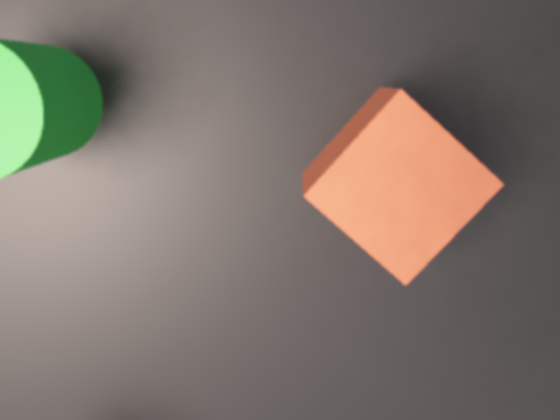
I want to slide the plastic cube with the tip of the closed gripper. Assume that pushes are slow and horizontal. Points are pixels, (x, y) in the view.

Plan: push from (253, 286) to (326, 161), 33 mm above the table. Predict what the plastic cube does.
It slides, and turns clockwise by about 25° (seen from above).
